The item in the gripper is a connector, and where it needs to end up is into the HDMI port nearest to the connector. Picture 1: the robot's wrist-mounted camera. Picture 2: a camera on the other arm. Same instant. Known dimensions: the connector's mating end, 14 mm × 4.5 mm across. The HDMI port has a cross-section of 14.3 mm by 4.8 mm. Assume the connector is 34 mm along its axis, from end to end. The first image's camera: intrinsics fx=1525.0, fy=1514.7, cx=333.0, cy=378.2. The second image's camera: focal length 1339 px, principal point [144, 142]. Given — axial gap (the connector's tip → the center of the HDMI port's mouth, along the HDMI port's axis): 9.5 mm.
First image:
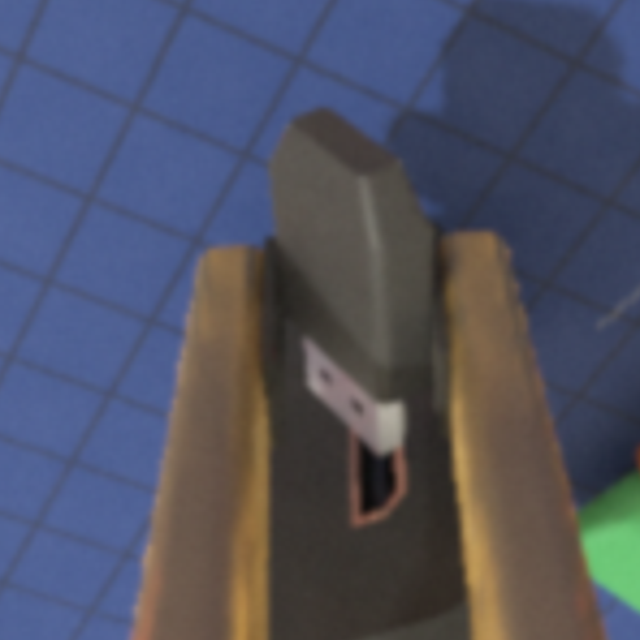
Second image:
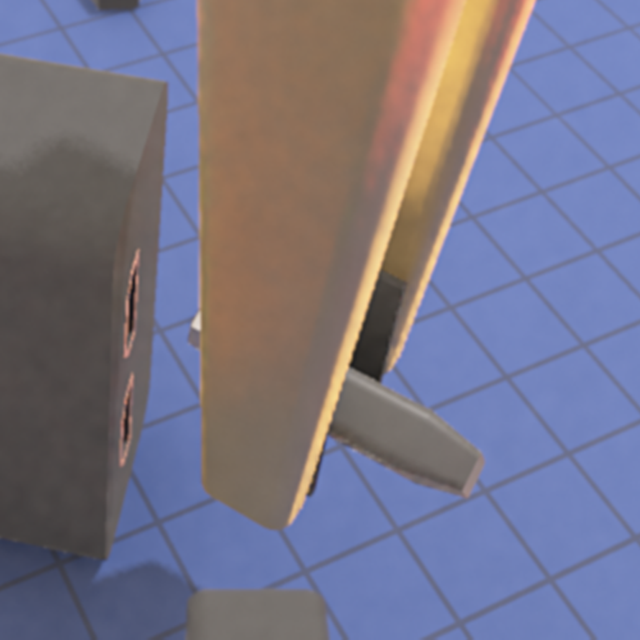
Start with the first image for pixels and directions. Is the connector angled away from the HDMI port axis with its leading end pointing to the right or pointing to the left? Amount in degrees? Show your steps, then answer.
Leading end at [361, 412]
30 mm back along its center line: [345, 180]
If it were straight, that would be at [234, 203]
The difference has a component of 106.5 px to the right
At about 10.41 px/mm, that's 106.5 / 10.41 = 10.2 mm
Its back end leans asin(10.2 / 30) = 20° that way, so its leading end points to the left
So: left, 20°

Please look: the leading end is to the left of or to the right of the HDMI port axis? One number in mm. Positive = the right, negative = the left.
1.7

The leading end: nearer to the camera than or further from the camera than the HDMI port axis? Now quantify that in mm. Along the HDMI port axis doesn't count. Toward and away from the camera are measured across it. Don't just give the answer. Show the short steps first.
The first image: leading end at [361, 412], HDMI port at [376, 467]
The second image: leading end at [205, 332], HDMI port at [131, 310]
Let g be the gap along the axis, d the offset away from the first image's camera, and s the offset to the right in the first image
s ≈ 1.7 mm
In the first image it looks 5.9 mm out along the axis: 0.77 g + 0.64 d = 5.9
In the second image it looks 9.1 mm out along the axis: 0.99 g + 0.11 d - 0.04 s = 9.1
Solving: g = 9.5 mm, d = -2.2 mm
So: nearer, 2.2 mm

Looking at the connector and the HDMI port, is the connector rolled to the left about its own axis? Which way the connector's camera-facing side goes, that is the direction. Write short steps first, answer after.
Across its leading end, its midline runs from [343, 421] to [378, 404]
Matched to the HDMI port, that would run from [340, 413] to [382, 411]
So it's rolled about 32° to the right
So: no
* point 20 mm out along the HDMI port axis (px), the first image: [300, 343]
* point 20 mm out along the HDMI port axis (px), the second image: [294, 341]
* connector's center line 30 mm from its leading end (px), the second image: [437, 456]
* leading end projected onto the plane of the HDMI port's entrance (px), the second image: [127, 317]
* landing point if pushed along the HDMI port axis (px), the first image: [395, 469]

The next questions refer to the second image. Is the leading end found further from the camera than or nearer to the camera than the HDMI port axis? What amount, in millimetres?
nearer, 2.5 mm
